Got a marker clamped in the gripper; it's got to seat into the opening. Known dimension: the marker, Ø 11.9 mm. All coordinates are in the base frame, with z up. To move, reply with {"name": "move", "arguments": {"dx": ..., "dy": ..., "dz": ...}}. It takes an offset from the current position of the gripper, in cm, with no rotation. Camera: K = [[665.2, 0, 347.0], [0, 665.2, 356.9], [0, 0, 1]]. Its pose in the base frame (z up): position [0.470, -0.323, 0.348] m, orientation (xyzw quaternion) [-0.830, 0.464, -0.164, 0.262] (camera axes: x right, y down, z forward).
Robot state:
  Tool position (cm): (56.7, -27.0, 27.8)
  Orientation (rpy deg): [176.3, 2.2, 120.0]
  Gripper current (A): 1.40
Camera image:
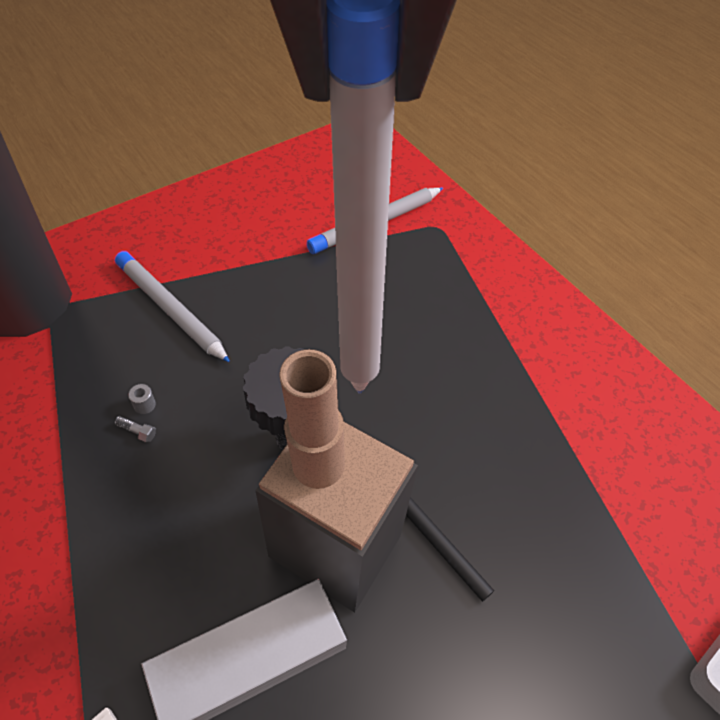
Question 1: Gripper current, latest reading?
1.40 A
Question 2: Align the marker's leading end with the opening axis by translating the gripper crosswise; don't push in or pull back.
{"name": "move", "arguments": {"dx": 0.3, "dy": 2.3, "dz": 0.0}}
